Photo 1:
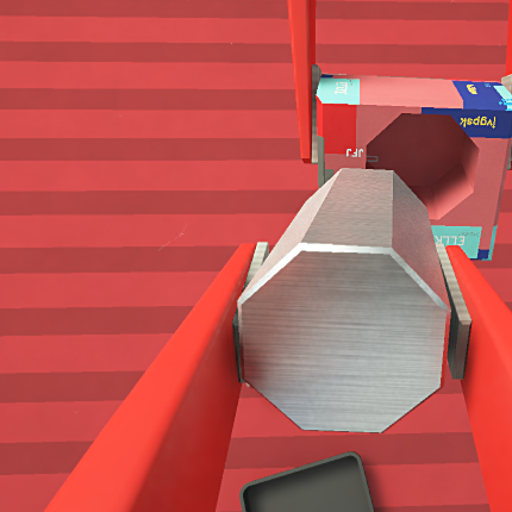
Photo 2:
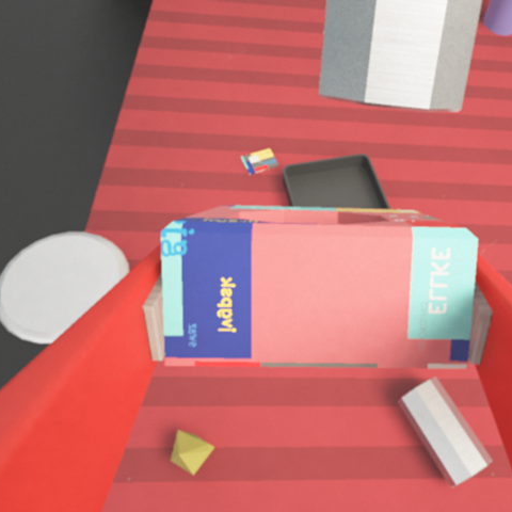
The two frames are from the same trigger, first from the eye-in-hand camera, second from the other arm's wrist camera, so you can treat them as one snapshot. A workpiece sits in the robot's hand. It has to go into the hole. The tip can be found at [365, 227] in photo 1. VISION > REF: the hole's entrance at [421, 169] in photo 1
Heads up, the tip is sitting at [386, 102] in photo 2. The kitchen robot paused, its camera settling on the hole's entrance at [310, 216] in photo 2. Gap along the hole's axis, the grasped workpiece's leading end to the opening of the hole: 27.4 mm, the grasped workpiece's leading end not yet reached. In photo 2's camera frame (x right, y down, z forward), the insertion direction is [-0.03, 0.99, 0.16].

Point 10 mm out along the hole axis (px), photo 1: [424, 182]
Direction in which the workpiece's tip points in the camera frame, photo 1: [-0.01, -0.33, 0.94]
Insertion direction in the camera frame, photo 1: [-0.06, -0.53, 0.85]
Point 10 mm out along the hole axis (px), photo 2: [311, 173]
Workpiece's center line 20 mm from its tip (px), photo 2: [398, 11]
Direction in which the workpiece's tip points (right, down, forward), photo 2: [-0.10, 0.92, 0.37]
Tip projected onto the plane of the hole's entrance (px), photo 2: [381, 215]
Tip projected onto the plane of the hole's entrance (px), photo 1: [365, 187]
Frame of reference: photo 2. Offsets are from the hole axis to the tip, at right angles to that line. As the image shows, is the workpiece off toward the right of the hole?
Yes
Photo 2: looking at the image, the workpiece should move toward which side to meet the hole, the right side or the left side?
the left side
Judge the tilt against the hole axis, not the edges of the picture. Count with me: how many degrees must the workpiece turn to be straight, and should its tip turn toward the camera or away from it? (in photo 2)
12.3 degrees, toward the camera.
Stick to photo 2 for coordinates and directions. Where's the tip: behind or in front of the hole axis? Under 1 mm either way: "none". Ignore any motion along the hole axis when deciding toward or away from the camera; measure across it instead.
Behind
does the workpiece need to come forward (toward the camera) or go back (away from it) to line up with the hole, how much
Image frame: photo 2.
forward, 8.0 mm
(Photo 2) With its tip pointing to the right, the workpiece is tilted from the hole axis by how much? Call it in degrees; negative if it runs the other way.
-4.6
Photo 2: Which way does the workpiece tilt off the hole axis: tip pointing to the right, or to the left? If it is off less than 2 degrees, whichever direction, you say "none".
Left
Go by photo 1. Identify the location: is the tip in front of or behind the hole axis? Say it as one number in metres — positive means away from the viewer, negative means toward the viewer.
+0.0036
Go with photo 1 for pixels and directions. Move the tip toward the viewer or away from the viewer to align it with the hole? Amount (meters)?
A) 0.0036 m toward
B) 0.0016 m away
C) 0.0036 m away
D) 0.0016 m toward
A
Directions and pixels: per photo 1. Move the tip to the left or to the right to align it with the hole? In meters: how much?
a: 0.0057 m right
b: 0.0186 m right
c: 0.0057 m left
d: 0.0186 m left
b
